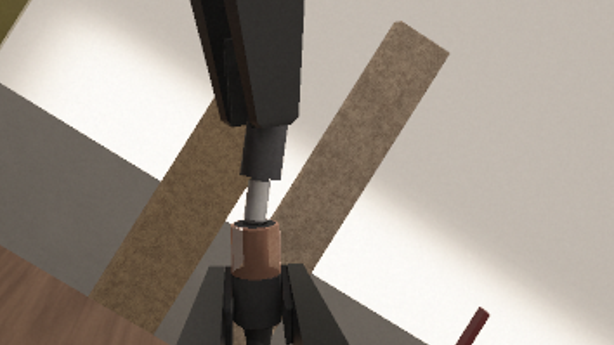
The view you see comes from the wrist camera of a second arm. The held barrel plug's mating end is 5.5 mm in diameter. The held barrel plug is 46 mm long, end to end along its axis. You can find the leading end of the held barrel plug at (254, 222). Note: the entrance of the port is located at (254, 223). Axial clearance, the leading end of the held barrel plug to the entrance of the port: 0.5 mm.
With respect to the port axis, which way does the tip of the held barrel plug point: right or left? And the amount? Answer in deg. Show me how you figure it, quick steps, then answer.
Tip at (254, 222)
20 mm back along its center line: (265, 140)
If it were straight, that would be at (251, 140)
The difference has a component of 13.5 px right
At about 4.12 px/mm, that's 13.5 / 4.12 = 3.3 mm
Its tail end leans asin(3.3 / 20) = 9° that way, so its tip points left
Answer: Left, 9 degrees
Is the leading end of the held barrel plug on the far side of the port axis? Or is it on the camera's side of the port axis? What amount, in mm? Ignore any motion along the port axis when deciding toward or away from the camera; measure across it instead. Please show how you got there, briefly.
Tip at (254, 222), port at (254, 223)
Gap along the axis ≈ 0.5 mm
Pushed straight in, it lands at (254, 224)
Its miss has a component of 1.2 px towards the camera
Scale that way ≈ 0.96 px/mm
Offset = 1.2 / 0.96 = 1.2 mm
Answer: Camera's side, 1.2 mm
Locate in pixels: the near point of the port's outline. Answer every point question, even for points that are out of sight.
(255, 226)
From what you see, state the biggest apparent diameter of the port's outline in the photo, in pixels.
25 px
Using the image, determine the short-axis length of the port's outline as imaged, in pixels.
6 px
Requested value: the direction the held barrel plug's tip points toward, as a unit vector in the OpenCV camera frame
[-0.13, 0.99, -0.07]
